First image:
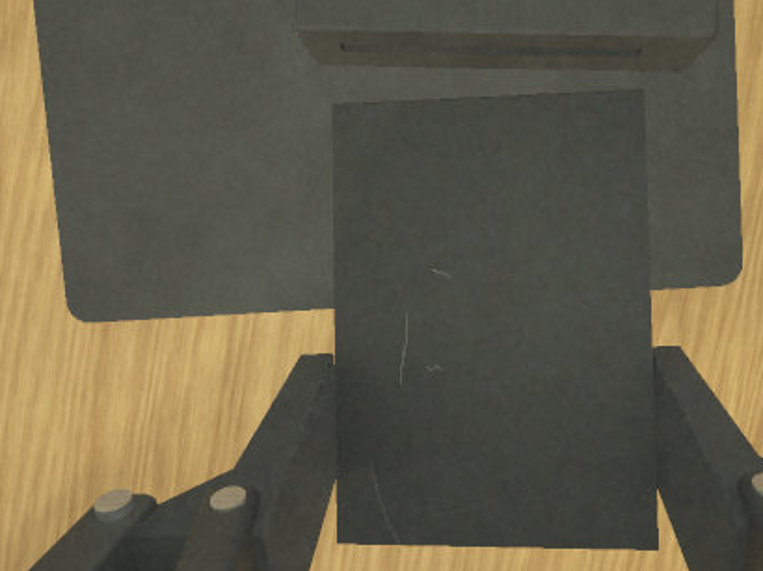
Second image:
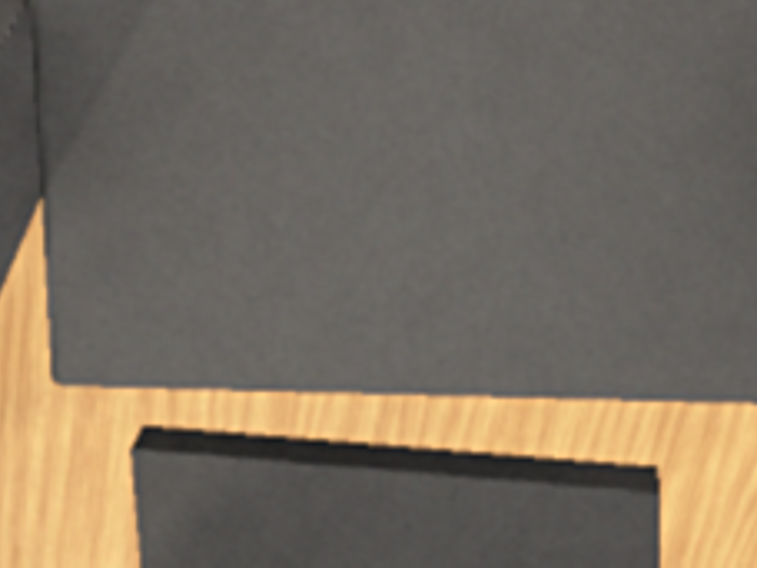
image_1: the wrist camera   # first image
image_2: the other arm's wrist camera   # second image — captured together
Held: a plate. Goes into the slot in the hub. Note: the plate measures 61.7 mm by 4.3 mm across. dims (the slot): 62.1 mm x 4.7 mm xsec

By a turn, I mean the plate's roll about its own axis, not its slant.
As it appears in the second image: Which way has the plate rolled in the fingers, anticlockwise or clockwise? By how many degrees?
6.7° clockwise
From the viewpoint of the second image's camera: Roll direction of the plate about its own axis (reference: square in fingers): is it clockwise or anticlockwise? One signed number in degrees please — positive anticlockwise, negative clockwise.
-6.7
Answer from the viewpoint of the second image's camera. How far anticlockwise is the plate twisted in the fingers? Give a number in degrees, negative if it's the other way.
-6.7
